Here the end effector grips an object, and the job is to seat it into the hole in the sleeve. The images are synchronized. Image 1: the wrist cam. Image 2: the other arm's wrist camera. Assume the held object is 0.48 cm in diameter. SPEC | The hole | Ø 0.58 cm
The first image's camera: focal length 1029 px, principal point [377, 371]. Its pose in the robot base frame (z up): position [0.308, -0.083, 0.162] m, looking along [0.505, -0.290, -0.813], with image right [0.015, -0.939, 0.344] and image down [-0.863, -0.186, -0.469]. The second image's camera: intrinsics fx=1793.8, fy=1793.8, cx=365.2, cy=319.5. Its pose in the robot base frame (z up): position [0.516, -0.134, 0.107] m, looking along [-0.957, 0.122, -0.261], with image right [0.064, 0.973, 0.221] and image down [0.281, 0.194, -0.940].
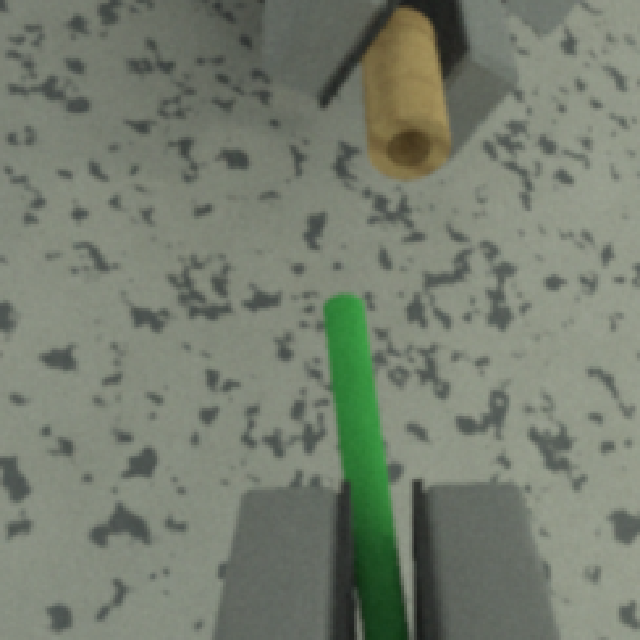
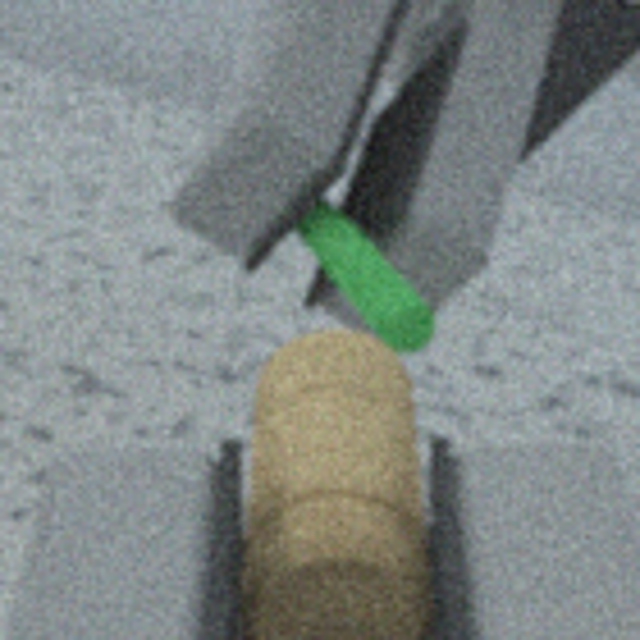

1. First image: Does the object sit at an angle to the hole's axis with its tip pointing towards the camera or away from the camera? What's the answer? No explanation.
towards
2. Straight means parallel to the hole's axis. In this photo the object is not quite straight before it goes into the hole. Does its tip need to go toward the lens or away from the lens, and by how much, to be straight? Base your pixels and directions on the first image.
Away from the lens, 15.1°
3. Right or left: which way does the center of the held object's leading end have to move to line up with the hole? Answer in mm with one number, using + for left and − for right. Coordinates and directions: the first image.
-9.5
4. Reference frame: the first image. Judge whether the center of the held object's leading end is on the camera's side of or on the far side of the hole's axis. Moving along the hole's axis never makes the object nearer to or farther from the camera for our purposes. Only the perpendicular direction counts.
far side
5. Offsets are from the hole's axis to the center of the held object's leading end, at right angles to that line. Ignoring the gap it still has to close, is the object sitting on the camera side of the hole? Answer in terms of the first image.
No
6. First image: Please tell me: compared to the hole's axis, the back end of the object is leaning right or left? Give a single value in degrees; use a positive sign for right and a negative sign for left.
3.8
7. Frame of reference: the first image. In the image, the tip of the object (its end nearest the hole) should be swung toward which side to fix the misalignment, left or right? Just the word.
right
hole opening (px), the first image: [409, 149]
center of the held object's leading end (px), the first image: [342, 301]
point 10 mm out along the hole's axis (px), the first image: [414, 199]
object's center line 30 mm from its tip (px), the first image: [375, 554]
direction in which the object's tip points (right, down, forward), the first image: [-0.13, -0.89, 0.43]
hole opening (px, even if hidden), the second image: [334, 397]
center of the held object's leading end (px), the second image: [410, 329]
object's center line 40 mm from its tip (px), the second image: [313, 217]
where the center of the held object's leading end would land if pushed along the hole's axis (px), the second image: [425, 487]
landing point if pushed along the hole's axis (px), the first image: [337, 168]
